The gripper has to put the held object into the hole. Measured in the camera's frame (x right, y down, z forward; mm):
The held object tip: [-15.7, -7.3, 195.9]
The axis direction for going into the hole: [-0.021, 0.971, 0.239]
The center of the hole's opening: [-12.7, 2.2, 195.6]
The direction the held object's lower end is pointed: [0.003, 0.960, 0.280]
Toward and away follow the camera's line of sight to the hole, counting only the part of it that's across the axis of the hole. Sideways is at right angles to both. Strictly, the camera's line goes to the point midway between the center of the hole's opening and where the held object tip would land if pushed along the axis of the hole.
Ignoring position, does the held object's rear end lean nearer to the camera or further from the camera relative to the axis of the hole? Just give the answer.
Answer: nearer

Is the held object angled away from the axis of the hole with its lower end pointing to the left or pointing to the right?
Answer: right

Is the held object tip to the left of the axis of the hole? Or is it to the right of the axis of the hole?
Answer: left

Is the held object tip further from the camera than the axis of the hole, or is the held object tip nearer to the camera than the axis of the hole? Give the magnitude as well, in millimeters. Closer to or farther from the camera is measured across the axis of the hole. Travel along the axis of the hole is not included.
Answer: further, 2.8 mm
